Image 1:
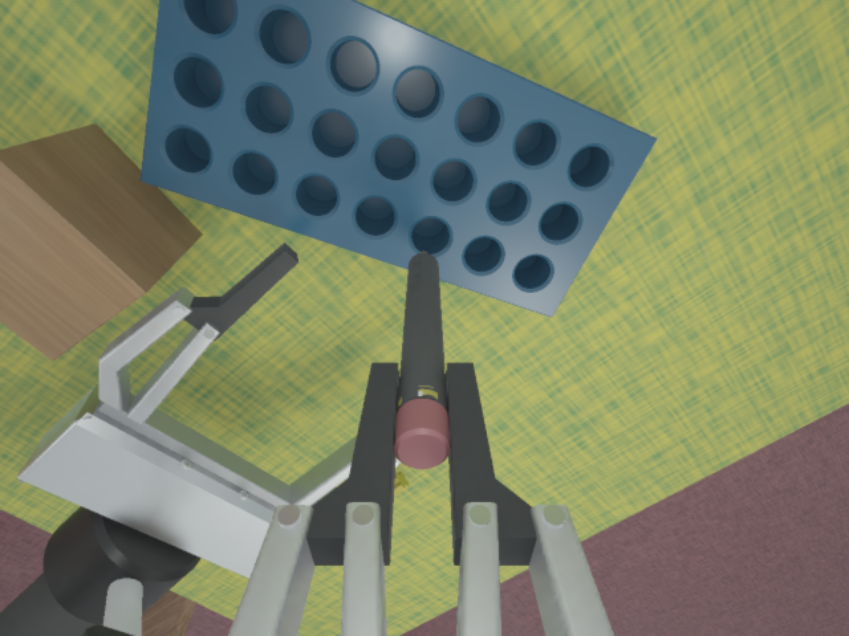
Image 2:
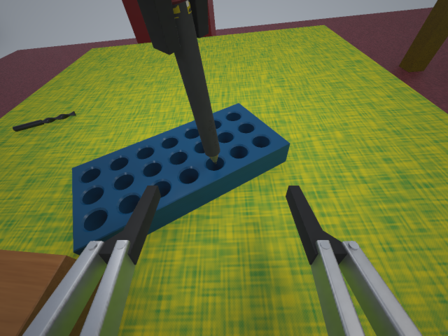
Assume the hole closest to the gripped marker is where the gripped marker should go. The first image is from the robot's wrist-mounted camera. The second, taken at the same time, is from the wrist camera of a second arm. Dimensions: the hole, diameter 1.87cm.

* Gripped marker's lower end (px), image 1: [423, 252]
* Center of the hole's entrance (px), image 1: [430, 237]
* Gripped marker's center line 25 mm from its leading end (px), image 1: [423, 273]
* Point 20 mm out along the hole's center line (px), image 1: [434, 253]
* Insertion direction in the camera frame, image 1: [-0.06, -0.50, 0.86]
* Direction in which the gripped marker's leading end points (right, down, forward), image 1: [0.00, -0.49, 0.87]
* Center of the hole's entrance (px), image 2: [214, 162]
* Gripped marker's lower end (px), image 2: [215, 163]
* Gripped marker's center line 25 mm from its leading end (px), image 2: [210, 145]
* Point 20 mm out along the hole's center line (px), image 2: [212, 147]
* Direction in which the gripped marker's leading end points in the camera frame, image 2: [0.13, 0.61, 0.78]
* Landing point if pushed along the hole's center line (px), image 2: [216, 167]
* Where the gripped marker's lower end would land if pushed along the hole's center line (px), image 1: [422, 248]
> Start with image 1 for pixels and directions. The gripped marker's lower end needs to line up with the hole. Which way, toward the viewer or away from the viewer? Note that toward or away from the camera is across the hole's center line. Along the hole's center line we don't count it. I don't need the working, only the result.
Toward
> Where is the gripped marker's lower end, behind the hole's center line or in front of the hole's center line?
Behind
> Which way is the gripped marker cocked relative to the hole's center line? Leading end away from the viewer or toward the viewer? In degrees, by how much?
1 degree away
